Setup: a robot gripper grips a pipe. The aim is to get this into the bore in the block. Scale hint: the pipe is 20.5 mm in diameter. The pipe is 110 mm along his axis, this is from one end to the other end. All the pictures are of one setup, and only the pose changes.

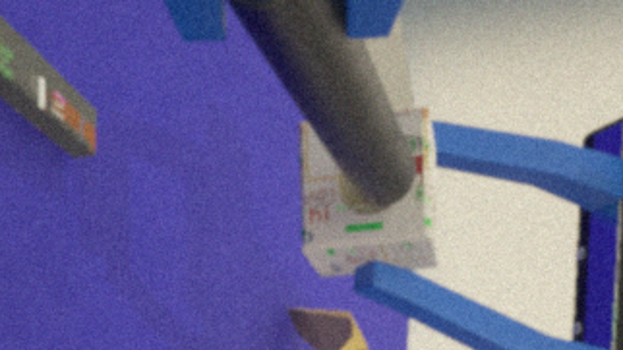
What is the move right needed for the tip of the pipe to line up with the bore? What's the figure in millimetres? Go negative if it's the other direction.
-4.6
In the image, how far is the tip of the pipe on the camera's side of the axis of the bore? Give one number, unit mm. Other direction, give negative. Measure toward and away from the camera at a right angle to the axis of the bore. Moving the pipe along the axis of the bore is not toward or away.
3.8
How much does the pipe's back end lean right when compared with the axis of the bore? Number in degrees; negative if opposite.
-4

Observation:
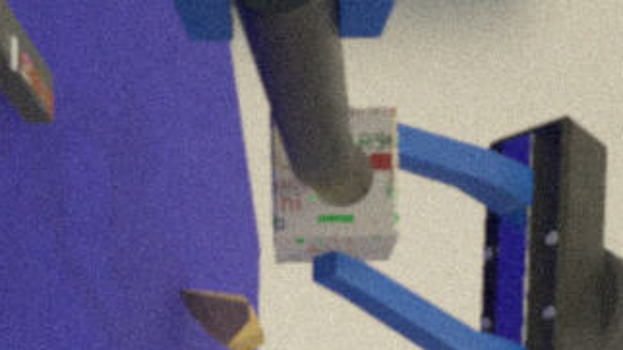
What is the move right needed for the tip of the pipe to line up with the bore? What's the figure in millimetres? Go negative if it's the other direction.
7.3
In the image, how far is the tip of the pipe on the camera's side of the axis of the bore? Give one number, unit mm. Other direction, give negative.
1.2
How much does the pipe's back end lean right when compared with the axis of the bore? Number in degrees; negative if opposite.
-5

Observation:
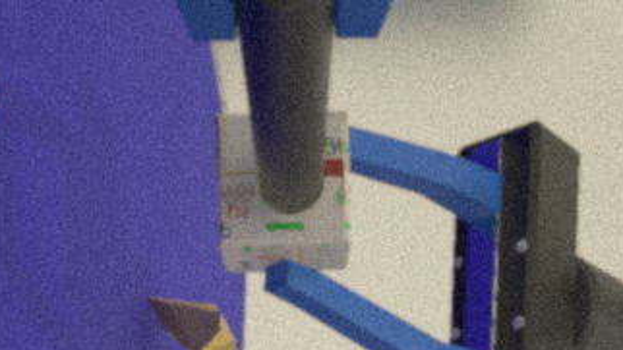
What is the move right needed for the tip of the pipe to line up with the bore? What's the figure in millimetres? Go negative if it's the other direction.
0.0
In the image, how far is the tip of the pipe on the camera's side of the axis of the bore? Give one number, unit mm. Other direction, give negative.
0.0
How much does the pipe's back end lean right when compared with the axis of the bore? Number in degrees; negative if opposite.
0

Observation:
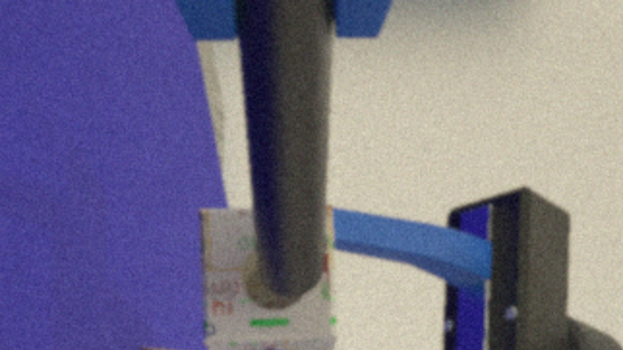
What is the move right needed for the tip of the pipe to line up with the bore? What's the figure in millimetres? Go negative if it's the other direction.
-4.9
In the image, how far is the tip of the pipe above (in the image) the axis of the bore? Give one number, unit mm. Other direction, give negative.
0.5
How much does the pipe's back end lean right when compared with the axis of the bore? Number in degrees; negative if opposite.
0
